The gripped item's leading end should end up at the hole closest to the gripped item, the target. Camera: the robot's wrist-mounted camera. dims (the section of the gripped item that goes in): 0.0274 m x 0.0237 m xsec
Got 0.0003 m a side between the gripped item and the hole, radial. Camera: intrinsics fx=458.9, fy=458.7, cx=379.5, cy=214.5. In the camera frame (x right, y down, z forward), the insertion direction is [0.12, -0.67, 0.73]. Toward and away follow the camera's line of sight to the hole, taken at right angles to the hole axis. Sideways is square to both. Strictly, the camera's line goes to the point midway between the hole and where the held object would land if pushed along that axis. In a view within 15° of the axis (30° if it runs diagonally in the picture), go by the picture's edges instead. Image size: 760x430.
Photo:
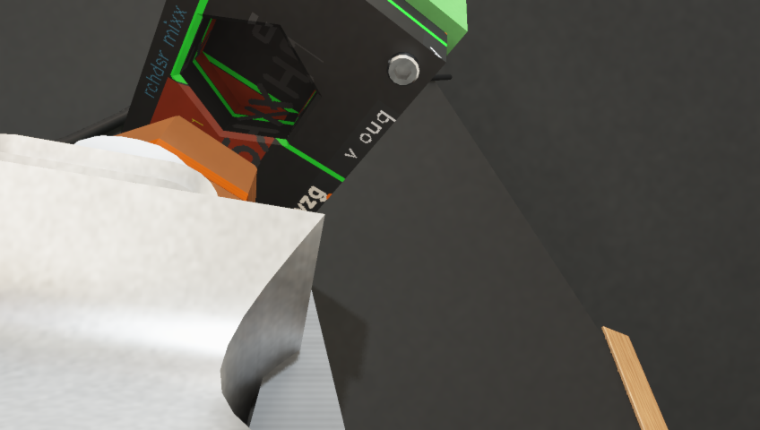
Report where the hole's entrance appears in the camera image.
(246, 86)
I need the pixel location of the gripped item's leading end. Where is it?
(184, 185)
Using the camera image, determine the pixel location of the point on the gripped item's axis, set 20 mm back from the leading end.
(133, 275)
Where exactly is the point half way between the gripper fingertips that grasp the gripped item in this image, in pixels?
(112, 317)
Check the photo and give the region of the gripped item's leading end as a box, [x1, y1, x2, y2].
[107, 118, 254, 240]
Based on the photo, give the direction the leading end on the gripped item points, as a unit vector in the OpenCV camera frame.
[0.00, -0.63, 0.77]
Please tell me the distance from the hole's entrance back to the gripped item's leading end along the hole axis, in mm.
25.8
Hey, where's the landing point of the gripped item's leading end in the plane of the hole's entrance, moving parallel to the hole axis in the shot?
(238, 107)
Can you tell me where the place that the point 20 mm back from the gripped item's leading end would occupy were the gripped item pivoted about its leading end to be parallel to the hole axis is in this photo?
(119, 280)
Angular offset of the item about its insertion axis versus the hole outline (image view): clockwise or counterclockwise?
counterclockwise
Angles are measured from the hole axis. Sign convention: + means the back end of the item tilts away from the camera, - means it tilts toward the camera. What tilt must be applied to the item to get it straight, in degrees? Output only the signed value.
+7
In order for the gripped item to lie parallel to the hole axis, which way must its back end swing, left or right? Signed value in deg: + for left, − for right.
3
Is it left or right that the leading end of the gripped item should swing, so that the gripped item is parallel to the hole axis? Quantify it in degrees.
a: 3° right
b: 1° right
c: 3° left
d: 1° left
a
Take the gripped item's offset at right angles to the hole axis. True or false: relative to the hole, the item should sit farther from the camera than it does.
False
